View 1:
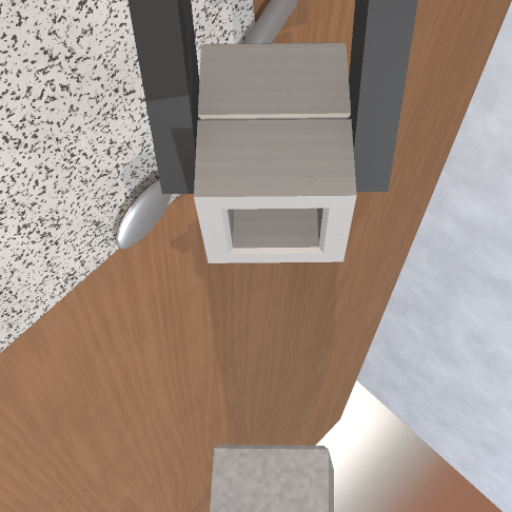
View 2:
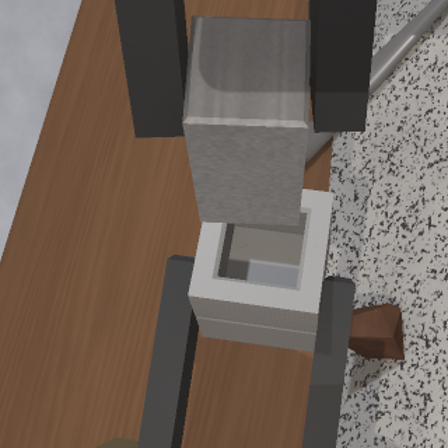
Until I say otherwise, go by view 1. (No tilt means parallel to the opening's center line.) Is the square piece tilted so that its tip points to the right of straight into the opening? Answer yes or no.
yes

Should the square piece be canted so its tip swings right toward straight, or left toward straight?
Left

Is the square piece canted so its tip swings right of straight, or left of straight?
Right

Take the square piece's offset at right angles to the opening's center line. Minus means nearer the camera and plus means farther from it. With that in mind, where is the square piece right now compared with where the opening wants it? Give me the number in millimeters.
-3.5 mm

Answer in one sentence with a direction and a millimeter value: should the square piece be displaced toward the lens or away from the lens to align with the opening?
It should be displaced 3.5 mm away from the lens.

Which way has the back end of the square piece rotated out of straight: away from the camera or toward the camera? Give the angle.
Toward the camera, 1.5°

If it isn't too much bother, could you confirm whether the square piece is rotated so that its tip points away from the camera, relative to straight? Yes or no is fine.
Yes

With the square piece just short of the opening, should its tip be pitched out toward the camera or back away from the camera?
Out toward the camera
